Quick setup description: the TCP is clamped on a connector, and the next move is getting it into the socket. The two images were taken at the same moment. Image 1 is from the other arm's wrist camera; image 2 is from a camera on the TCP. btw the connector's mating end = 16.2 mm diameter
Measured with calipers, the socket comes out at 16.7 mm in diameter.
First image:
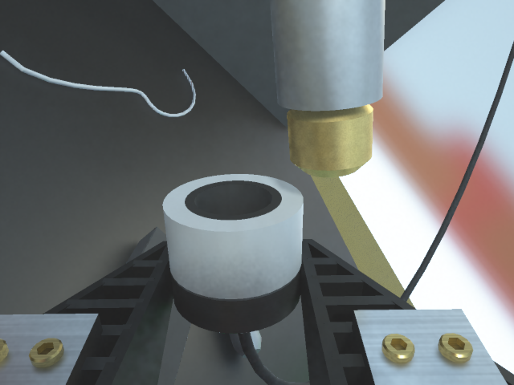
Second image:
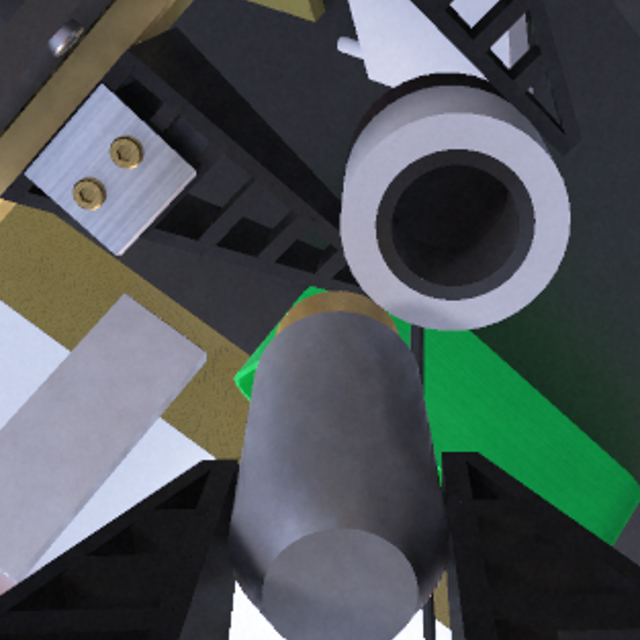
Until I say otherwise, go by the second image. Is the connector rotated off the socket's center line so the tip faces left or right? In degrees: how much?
2.6 degrees left
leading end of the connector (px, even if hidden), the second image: (337, 344)
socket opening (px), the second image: (455, 227)
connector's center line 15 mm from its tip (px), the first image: (328, 92)

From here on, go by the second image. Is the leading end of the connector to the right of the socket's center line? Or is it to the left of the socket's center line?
left

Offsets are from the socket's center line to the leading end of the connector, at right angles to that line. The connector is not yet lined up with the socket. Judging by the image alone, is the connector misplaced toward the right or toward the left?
Toward the left

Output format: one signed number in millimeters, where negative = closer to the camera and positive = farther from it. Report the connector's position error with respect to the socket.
12.6

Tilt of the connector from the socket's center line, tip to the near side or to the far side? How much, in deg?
4.0 degrees to the far side

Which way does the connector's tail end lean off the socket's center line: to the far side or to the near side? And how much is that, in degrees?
4.0 degrees to the near side
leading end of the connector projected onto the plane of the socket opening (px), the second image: (339, 319)
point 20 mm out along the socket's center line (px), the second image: (466, 288)
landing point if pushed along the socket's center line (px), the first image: (328, 200)
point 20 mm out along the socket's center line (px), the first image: (229, 104)
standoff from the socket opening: 7.4 mm
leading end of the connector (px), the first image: (330, 166)
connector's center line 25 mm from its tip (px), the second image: (338, 432)
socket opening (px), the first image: (233, 198)
